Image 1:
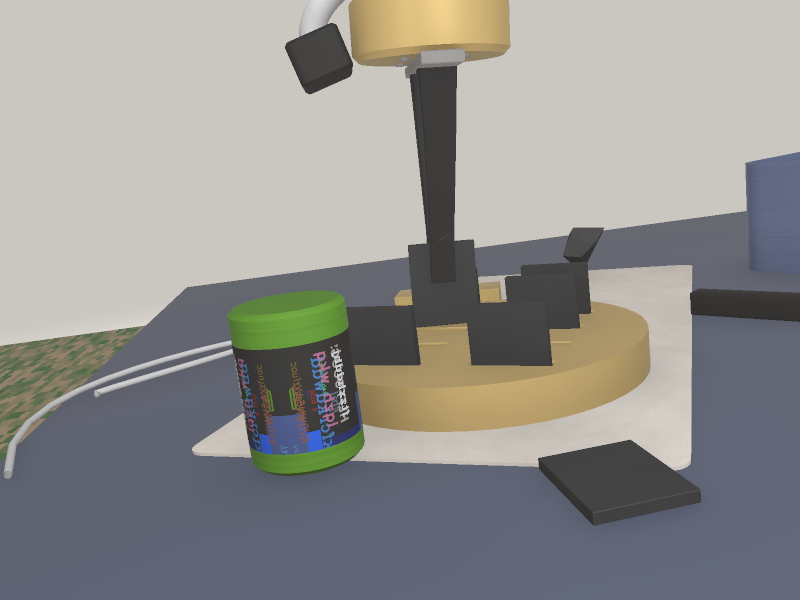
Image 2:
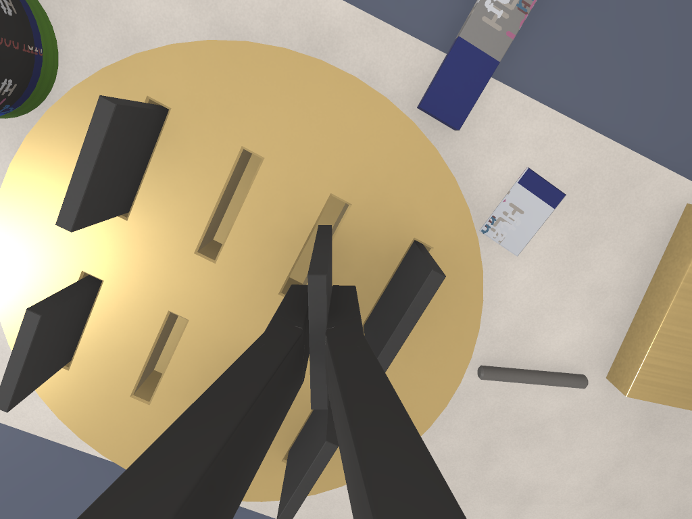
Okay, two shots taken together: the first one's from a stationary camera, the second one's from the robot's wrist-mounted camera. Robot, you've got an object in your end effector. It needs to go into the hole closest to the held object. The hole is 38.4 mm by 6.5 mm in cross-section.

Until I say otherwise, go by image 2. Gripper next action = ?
Tilt the object's back end 2° toward the viewer, pivoting on its leading end. Roll it 28° clockwise, as seen from its back end. Move the object 5.6 mm to the left and 7.9 mm toward the viewer. Then guide it straight in.
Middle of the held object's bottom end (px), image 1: x=446, y=324
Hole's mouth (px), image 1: x=432, y=329
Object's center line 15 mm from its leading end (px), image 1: x=444, y=297
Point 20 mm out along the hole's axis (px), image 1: x=427, y=294
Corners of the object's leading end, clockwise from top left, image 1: x=414, y=326, x=478, y=320, x=479, y=321, x=414, y=327
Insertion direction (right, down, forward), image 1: [0.12, 0.97, 0.20]
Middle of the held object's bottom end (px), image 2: x=325, y=276
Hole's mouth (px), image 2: x=313, y=250
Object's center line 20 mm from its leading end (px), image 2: x=323, y=300
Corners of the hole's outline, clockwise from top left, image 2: x=331, y=196, x=349, y=205, x=297, y=301, x=280, y=293
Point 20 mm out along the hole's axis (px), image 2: x=309, y=268
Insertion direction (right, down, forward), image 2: [0.00, -0.28, 0.96]
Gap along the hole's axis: 0.9 mm
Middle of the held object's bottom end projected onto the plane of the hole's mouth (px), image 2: x=325, y=275
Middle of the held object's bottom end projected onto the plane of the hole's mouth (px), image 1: x=446, y=325
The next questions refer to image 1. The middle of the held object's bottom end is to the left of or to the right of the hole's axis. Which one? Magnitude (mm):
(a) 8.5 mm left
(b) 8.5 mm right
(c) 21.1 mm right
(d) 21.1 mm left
b
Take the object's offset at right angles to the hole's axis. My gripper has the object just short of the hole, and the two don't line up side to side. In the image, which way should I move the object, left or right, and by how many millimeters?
Left, 8.5 mm
